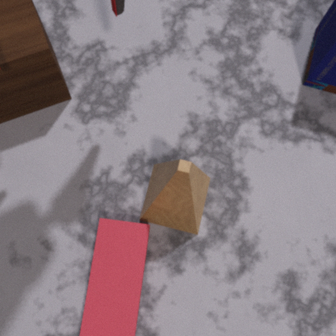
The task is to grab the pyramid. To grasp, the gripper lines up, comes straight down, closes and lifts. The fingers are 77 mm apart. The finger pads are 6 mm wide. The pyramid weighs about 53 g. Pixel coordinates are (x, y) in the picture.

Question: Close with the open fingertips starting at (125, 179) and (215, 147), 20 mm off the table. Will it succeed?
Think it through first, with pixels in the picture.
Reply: Way in: clear.
The fingers overlap it by 19 mm from their tips.
They meet a corner or a slope.
That's too steep for friction to hold.
Answer: No
